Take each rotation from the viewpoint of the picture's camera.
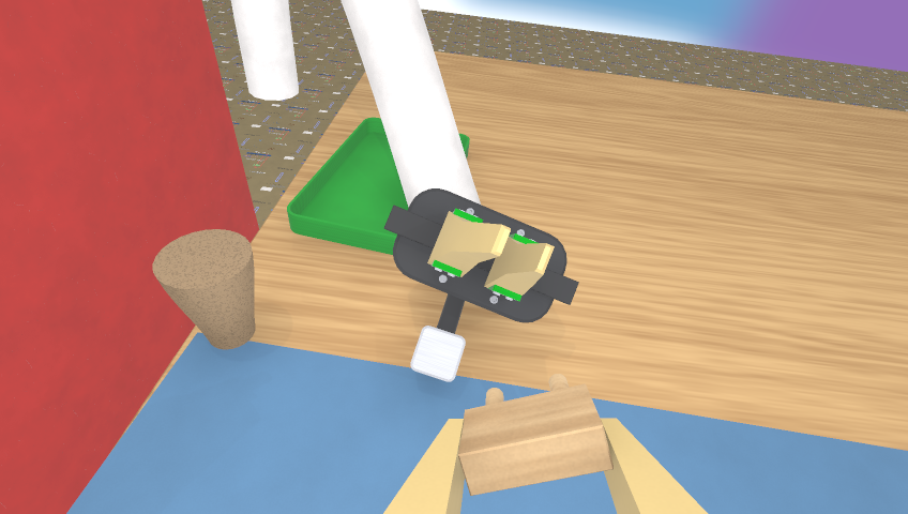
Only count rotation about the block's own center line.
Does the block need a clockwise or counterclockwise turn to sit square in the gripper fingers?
clockwise
